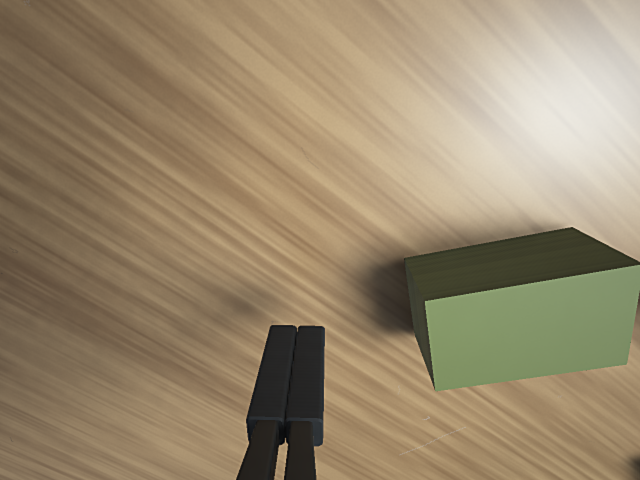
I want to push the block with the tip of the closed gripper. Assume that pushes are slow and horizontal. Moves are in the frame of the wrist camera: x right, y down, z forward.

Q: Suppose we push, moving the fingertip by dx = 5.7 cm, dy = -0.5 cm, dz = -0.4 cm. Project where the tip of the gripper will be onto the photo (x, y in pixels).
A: (451, 325)

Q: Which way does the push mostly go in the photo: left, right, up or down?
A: right

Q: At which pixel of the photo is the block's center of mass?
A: (505, 306)

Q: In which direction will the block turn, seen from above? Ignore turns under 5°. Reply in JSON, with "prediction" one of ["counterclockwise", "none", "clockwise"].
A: {"prediction": "none"}
